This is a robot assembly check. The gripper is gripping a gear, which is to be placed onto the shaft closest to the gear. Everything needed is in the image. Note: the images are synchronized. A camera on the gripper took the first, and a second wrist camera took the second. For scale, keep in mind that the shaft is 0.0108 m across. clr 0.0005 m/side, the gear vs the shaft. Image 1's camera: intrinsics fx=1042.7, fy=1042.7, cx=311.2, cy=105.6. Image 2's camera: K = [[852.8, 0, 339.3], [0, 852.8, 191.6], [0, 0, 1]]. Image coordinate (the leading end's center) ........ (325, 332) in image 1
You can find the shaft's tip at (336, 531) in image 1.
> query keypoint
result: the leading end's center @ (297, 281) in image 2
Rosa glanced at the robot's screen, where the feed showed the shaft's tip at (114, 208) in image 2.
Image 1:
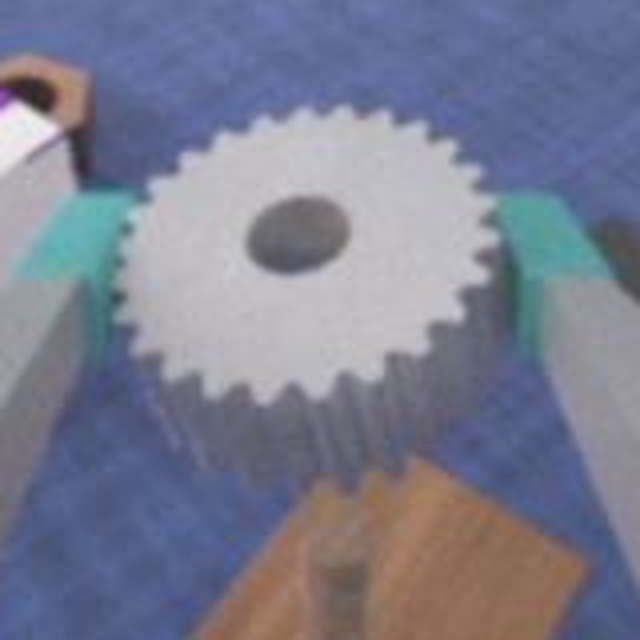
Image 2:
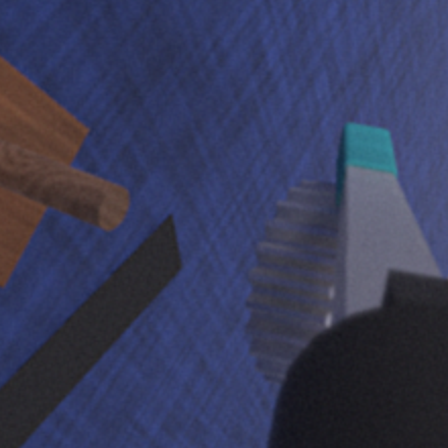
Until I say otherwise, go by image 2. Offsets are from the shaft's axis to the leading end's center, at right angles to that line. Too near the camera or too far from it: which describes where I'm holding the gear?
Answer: Too near the camera.
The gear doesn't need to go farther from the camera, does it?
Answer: Yes, it does.
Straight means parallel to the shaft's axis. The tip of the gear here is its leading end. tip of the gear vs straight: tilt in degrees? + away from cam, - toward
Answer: +4.9°
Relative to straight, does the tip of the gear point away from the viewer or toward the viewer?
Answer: away
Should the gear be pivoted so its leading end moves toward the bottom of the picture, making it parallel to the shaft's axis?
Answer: no
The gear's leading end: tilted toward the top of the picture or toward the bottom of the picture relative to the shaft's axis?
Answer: down
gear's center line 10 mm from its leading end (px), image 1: (309, 275)
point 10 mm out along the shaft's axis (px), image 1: (337, 495)
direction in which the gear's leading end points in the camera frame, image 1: [0.19, 0.77, 0.62]
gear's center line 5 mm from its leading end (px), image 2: (319, 285)
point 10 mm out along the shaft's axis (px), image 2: (149, 222)
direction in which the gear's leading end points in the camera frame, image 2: [-0.91, -0.13, 0.40]
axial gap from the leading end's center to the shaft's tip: 50.3 mm
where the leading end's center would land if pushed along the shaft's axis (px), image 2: (106, 204)
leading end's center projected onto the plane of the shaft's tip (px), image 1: (323, 551)
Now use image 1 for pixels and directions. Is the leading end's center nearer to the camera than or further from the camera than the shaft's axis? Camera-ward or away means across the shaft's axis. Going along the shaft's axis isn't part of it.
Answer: nearer
